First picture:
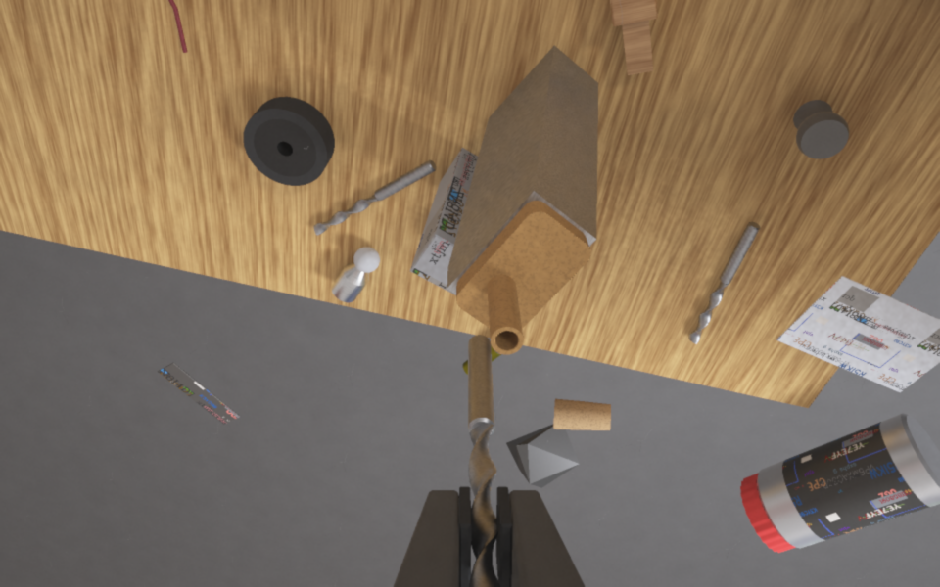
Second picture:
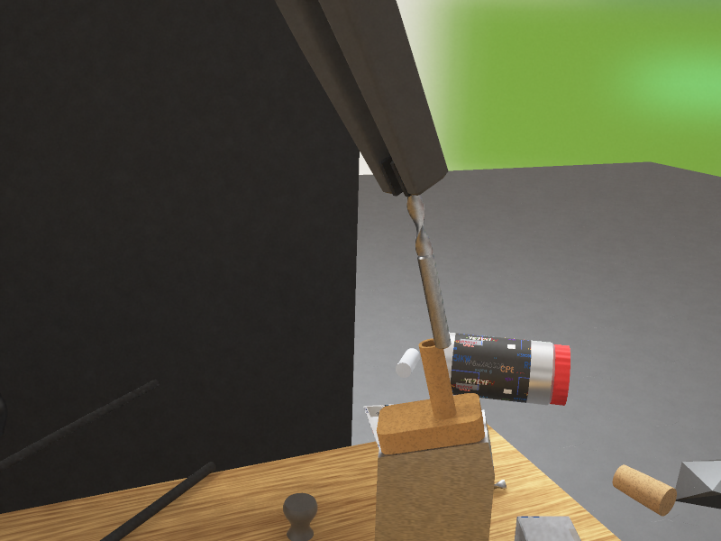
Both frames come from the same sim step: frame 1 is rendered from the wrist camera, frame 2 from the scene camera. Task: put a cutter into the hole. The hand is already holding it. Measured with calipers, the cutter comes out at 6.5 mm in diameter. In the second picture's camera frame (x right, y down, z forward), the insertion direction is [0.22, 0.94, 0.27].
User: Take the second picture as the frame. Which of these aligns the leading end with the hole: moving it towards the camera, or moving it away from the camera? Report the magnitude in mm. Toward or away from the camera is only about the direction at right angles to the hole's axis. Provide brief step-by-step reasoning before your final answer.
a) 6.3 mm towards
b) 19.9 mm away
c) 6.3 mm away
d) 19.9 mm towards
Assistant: The second picture: leading end at [443, 346], hole at [430, 343]
The first picture: leading end at [479, 342], hole at [507, 340]
Let g be the gap along the axis, d the offset away from the second picture's camera, and s the offset to the right in the second picture
s ≈ 4.9 mm
In the second picture it looks -2.2 mm out along the axis: 0.93 g + 0.38 d = -2.2
In the first picture it looks -8.0 mm across the axis (right is positive): 0.76 d - 0.65 s = -8.0
Solving: g = 0.2 mm, d = -6.3 mm
So: c
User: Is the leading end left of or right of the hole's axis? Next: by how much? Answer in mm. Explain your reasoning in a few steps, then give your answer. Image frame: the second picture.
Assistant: Leading end at [443, 346], hole at [430, 343]
Gap along the axis ≈ 0.2 mm
Pushed straight in, it lands at [443, 346]
Its miss has a component of 12.3 px right
Scale that way ≈ 2.49 px/mm
Offset = 12.3 / 2.49 = 4.9 mm
So: Right, 4.9 mm
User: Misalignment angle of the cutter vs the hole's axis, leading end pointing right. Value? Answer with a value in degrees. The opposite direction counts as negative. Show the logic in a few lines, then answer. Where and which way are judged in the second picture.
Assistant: Leading end at [443, 346]
50 mm back along its center line: [419, 226]
If it were straight, that would be at [419, 226]
The difference has a component of 0.6 px right
At about 2.64 px/mm, that's 0.6 / 2.64 = 0.2 mm
Its rear end leans asin(0.2 / 50) = 0° that way
So: 0
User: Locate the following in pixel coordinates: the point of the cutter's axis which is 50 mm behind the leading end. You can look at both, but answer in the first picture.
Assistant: [482, 462]
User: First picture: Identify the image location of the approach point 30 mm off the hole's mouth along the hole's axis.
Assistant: [513, 405]
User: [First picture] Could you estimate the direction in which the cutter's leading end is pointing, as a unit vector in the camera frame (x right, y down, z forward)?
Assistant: [0.01, -0.47, 0.88]
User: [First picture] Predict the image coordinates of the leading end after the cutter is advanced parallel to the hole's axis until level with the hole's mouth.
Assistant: [479, 342]
